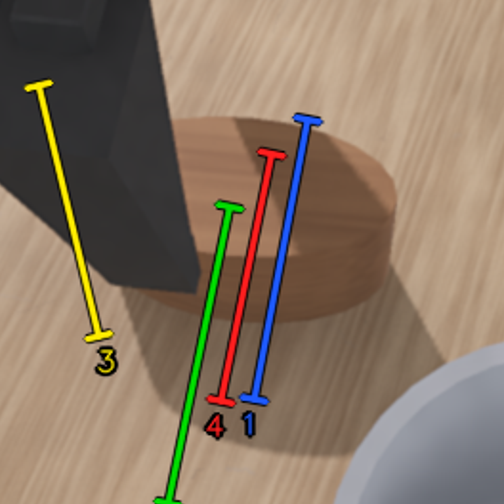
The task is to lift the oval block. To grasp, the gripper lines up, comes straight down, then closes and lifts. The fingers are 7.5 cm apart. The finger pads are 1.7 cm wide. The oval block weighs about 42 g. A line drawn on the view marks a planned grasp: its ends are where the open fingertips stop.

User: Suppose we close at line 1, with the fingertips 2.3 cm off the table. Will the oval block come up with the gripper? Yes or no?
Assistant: Yes
